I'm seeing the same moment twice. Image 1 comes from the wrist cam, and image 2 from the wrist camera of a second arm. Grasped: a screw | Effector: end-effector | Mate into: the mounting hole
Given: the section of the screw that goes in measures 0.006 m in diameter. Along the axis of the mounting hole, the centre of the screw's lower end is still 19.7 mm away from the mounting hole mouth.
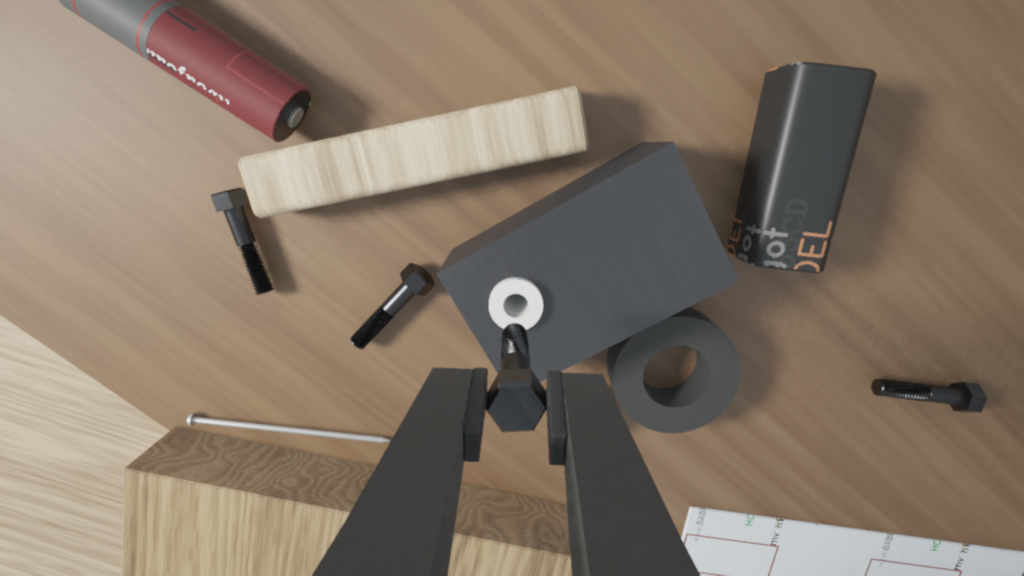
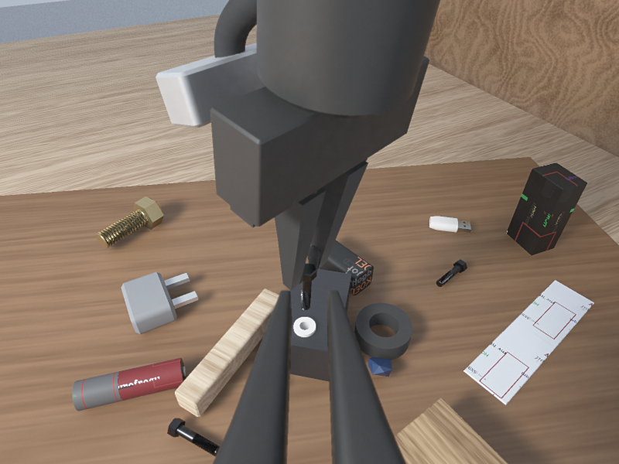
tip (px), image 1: (514, 334)
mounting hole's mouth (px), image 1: (515, 305)
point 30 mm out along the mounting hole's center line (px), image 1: (514, 348)
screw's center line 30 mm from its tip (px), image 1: (516, 399)
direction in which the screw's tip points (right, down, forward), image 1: [-0.01, -0.29, 0.96]
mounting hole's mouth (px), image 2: (304, 325)
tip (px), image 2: (305, 306)
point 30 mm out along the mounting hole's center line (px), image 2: (304, 295)
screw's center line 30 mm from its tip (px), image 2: (307, 272)
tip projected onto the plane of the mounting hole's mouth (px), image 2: (305, 326)
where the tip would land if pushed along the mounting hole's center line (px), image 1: (515, 308)
